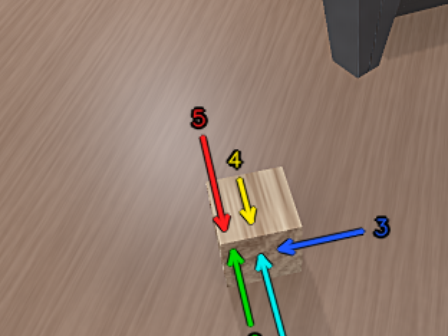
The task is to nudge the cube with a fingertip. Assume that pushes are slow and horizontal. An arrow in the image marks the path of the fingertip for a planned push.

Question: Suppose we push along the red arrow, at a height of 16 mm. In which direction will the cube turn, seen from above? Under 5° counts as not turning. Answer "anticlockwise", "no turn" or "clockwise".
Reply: anticlockwise
